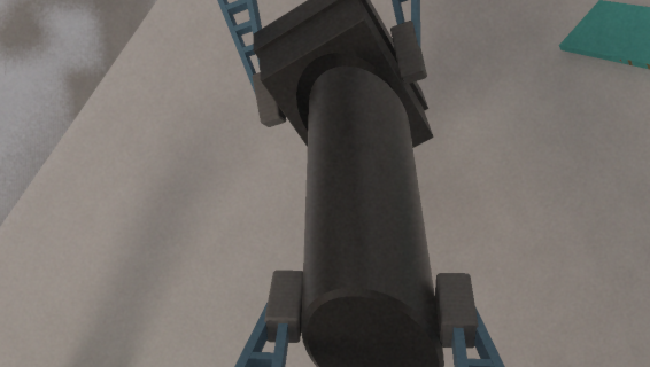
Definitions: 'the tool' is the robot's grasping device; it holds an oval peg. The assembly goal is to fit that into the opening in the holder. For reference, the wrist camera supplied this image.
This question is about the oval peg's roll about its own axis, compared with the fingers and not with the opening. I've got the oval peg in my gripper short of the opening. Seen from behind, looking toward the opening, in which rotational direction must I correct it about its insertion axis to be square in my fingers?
Clockwise

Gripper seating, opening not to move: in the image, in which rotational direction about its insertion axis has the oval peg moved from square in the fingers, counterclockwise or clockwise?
Counterclockwise

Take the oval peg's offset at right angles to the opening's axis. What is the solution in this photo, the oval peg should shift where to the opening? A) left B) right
A

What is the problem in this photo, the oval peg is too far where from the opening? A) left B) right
B

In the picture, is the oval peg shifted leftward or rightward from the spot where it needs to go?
It's shifted rightward.

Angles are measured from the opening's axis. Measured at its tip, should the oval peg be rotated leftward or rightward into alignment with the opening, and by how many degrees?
Leftward, 5°

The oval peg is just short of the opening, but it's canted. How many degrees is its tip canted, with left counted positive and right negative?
-5°

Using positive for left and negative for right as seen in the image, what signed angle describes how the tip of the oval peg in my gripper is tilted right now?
-5°

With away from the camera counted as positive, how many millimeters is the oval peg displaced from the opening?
-3.6 mm

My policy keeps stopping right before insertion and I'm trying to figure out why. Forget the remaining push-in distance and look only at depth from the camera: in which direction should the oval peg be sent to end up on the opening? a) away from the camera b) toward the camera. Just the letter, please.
a

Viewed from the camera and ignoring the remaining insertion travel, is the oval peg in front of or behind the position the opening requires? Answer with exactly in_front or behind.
in_front

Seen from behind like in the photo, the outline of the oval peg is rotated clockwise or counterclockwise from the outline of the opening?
counterclockwise
